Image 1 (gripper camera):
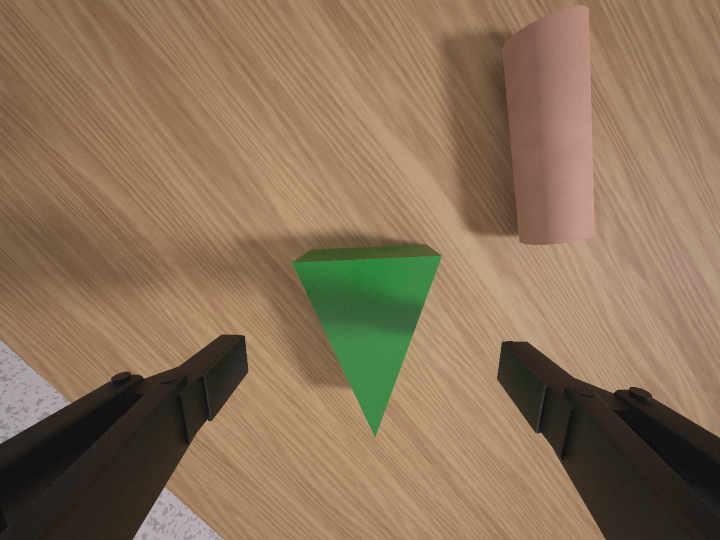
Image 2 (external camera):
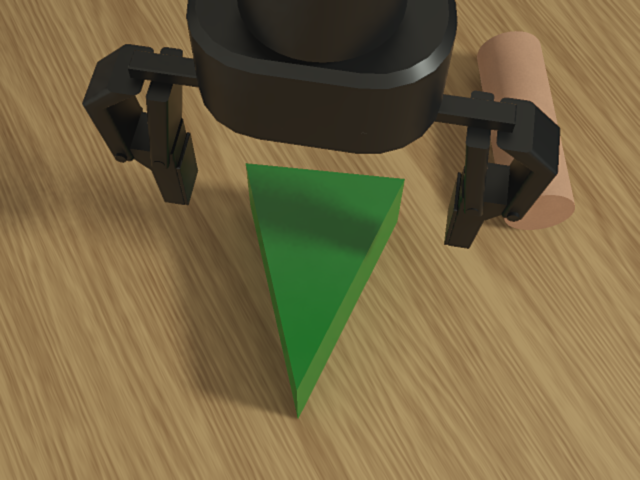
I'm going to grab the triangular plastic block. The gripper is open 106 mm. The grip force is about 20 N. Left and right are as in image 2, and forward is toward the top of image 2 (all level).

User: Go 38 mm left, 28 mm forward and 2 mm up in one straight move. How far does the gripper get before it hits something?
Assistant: All the way
